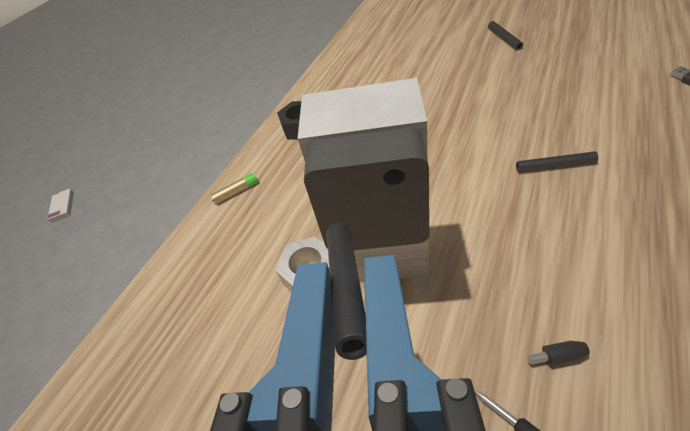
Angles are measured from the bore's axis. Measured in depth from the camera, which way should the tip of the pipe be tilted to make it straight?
Toward the camera
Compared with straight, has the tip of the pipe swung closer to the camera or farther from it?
farther
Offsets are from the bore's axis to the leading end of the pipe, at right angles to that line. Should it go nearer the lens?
No
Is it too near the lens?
Yes
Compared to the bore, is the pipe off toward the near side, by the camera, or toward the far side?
Toward the near side, 3 mm.
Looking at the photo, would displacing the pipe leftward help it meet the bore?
No
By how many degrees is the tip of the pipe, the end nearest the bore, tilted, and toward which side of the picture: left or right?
6° to the left
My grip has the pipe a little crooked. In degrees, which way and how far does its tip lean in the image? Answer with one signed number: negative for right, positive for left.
6°
